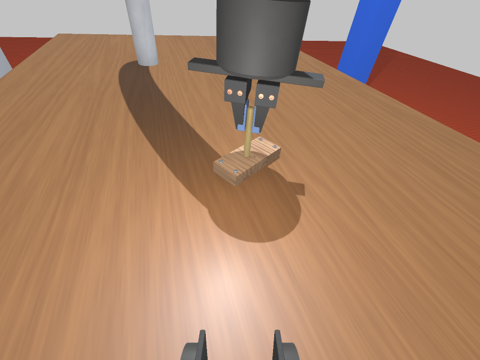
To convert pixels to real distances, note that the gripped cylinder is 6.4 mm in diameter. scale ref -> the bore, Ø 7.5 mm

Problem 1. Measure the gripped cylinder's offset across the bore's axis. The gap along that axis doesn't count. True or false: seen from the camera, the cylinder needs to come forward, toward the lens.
False
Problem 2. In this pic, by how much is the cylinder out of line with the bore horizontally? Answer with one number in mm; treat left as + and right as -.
+6 mm
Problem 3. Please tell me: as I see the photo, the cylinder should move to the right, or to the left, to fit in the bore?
To the right
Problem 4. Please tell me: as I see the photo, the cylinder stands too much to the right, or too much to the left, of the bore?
Too much to the left
